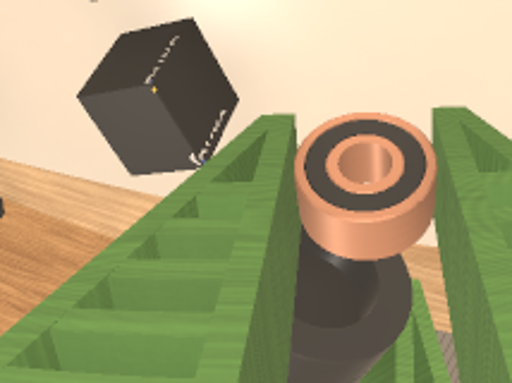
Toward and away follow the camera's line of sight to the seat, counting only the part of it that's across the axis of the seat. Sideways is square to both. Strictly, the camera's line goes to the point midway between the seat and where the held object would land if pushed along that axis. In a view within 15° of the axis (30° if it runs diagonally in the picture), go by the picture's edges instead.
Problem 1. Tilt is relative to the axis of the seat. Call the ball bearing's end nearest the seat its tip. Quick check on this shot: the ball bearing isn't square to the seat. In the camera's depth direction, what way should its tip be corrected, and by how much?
Toward the camera, 10°
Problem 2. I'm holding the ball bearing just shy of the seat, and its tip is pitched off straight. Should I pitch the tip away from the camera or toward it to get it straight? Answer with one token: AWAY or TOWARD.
TOWARD
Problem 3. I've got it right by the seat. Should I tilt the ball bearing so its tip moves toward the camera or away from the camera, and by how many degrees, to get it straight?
Tip toward the camera, 10°
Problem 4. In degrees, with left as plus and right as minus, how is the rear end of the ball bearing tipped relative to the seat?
+19°
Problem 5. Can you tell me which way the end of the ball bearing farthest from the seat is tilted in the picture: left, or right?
Left
